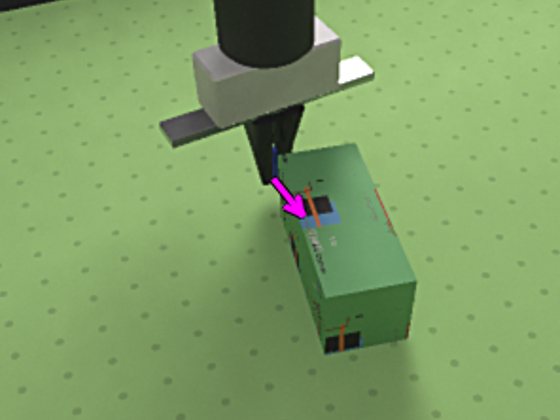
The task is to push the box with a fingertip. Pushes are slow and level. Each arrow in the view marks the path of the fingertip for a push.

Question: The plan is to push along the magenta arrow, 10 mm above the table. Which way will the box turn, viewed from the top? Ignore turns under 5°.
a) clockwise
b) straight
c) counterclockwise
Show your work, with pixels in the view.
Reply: The push goes from (274, 180) to (301, 214).
In the view, it goes mostly down.
The center of mass is at (340, 244). Projected to the push's height, it's at (340, 261).
The push's line passes through the center of mass.
Pushing down, through the center of mass, slides it with almost no turn.
Answer: b
